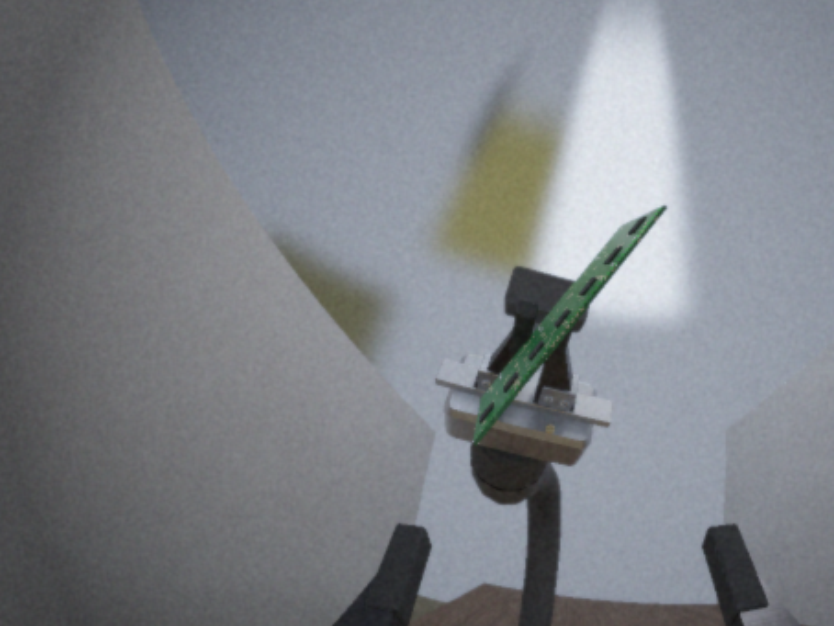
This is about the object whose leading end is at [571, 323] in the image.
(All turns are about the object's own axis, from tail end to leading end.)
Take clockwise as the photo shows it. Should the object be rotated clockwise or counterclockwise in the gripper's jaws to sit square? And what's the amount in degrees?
Counterclockwise, 24°
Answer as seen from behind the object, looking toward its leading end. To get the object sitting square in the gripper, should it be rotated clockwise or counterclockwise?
Clockwise
